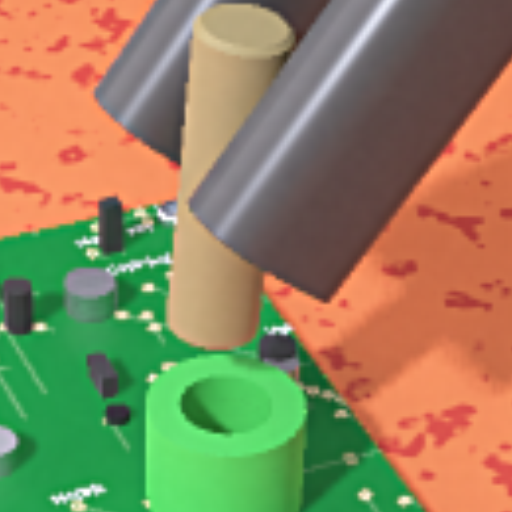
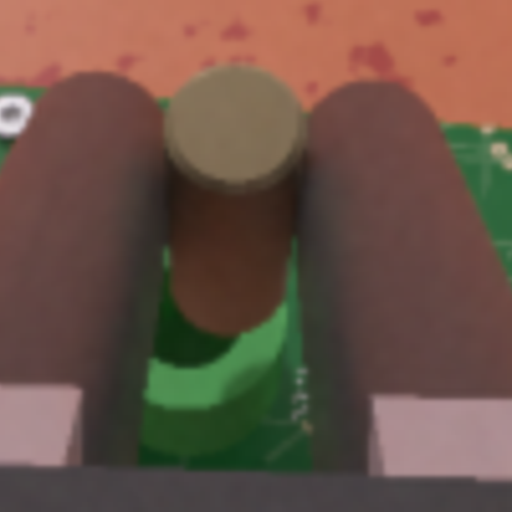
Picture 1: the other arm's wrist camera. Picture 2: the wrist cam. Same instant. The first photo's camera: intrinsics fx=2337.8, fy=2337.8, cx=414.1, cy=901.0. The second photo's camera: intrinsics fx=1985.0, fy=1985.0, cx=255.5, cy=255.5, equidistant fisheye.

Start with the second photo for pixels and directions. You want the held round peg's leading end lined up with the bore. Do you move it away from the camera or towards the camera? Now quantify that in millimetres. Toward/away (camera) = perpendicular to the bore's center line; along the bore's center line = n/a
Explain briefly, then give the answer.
The second photo: leading end at (229, 282), bore at (187, 315)
The first photo: leading end at (212, 327), bore at (226, 404)
Let g be the gap along the axis, d the offset away from the second photo's camera, and s the offset to the right in the second photo
s ≈ 4.3 mm
In the second photo it looks 3.3 mm out along the axis: 0.39 g + 0.92 d - 0.02 s = 3.3
In the first photo it looks 9.6 mm out along the axis: 0.79 g - 0.31 d + 0.54 s = 9.6
Solving: g = 9.1 mm, d = -0.2 mm
Answer: Away, 0.2 mm
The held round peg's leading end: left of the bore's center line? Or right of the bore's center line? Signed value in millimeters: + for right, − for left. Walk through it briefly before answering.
Leading end at (229, 282), bore at (187, 315)
Gap along the axis ≈ 9.3 mm
Pushed straight in, it lands at (228, 317)
Its miss has a component of 40.6 px right
Scale that way ≈ 9.45 px/mm
Offset = 40.6 / 9.45 = 4.3 mm
Answer: 4.3
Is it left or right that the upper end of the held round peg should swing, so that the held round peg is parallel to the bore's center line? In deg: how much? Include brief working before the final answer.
Leading end at (229, 282)
30 mm back along its center line: (233, 173)
If it were straight, that would be at (233, 144)
The difference has a component of 0.3 px right
At about 11.41 px/mm, that's 0.3 / 11.41 = 0.0 mm
Its upper end leans asin(0.0 / 30) = 0° that way
Answer: 0 deg
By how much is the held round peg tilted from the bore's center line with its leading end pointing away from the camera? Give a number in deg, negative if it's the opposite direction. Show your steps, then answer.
Leading end at (229, 282)
30 mm back along its center line: (233, 173)
If it were straight, that would be at (233, 144)
The difference has a component of 27.9 px towards the camera
At about 10.14 px/mm, that's 27.9 / 10.14 = 2.8 mm
Its upper end leans asin(2.8 / 30) = 5° that way, so its leading end points away from the camera
Answer: 5
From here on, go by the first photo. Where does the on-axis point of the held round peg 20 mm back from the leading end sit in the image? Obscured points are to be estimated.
(227, 188)
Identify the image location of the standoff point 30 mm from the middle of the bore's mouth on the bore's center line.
(230, 204)
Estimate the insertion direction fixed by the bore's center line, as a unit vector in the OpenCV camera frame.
[-0.08, 0.64, 0.76]
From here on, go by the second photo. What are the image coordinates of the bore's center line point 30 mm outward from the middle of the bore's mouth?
(185, 189)
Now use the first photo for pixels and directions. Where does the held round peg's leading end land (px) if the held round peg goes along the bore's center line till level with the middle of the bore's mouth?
(211, 385)
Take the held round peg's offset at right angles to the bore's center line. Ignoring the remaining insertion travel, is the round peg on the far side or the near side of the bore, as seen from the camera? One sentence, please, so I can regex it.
It is on the far side.
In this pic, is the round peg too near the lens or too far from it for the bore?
Too far
